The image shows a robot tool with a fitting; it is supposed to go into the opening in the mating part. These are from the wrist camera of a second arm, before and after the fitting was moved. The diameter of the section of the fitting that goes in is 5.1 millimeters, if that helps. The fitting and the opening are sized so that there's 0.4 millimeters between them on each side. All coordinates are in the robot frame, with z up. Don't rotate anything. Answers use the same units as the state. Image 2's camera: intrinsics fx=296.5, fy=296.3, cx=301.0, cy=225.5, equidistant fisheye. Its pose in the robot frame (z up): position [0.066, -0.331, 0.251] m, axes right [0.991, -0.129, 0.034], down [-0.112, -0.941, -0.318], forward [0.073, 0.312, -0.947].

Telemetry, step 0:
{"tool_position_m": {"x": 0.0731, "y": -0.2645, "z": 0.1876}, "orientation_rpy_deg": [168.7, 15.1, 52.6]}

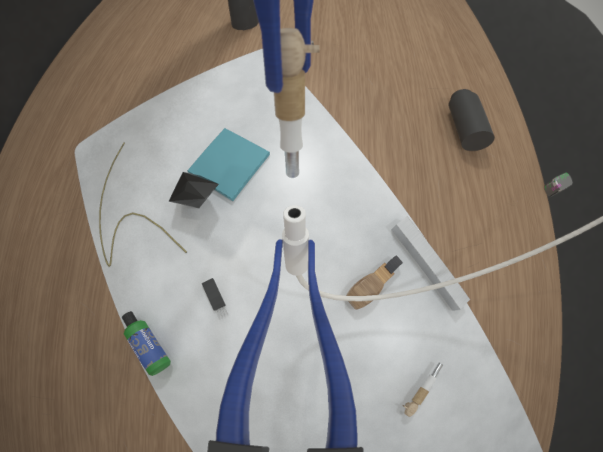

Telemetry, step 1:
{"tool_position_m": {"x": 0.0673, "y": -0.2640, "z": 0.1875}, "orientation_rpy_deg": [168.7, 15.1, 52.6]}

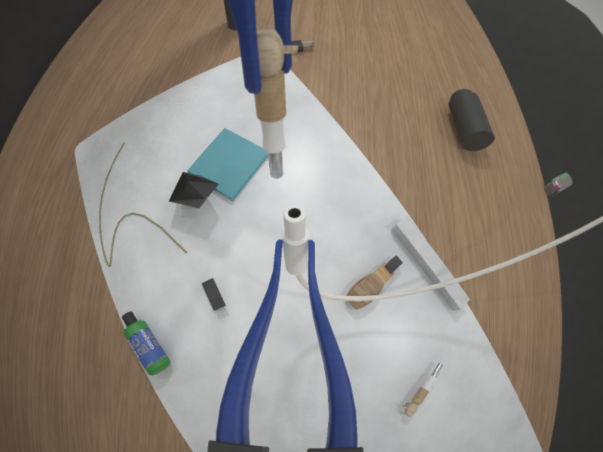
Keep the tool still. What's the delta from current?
{"x": 0.0000, "y": 0.0000, "z": 0.0000}
